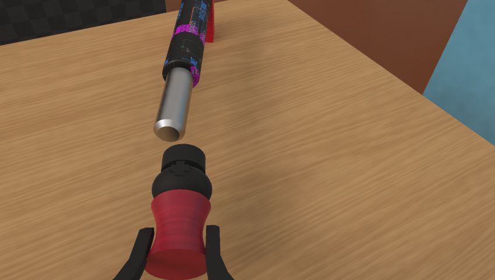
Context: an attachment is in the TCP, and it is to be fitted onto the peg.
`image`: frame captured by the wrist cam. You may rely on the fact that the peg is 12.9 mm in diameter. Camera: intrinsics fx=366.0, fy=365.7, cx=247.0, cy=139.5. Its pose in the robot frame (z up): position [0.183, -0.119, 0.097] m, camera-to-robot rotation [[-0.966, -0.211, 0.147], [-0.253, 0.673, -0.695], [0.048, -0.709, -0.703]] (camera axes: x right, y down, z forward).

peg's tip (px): [168, 134]
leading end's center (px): [184, 158]
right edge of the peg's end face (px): [179, 136]
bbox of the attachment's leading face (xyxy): [162, 143, 205, 171]
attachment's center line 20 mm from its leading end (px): [181, 198]
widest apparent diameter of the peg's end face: 22 px
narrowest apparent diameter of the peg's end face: 15 px
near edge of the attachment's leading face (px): [187, 143]
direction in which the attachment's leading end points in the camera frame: [-0.08, -0.71, 0.70]
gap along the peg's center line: 7.7 mm
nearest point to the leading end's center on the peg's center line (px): [165, 147]
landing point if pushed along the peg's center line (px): [186, 144]

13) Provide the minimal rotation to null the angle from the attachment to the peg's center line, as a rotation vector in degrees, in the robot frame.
[0, 0, -4]

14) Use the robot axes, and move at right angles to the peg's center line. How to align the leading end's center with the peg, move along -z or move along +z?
+z

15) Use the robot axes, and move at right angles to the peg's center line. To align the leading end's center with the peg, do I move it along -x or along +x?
+x

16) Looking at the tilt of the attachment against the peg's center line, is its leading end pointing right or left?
left

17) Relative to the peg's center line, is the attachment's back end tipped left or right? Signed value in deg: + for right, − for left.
4

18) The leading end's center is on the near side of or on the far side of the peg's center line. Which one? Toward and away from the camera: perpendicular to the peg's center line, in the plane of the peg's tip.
far side

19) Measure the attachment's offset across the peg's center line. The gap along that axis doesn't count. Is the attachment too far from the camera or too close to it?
Too far from the camera, by 4.1 mm.

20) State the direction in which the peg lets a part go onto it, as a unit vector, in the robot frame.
[0.26, -0.97, 0.00]
